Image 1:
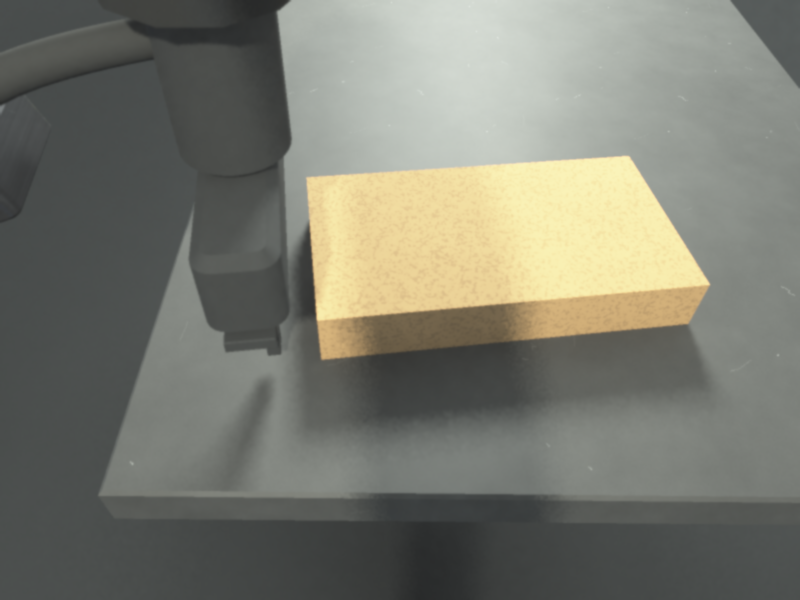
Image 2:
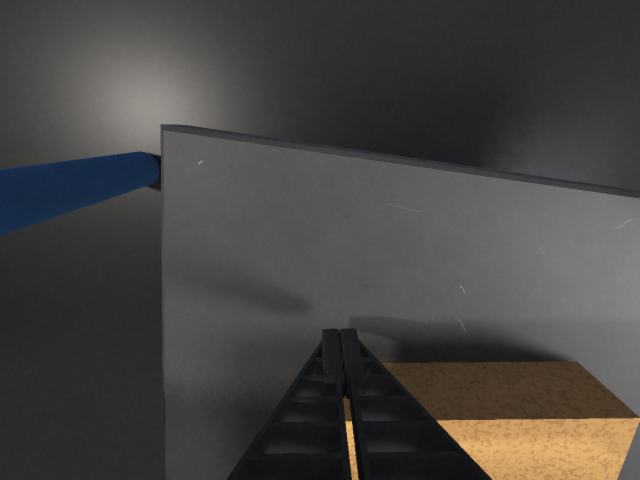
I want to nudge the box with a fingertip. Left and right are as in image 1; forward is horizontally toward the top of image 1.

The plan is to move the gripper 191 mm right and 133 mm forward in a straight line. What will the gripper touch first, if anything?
The box
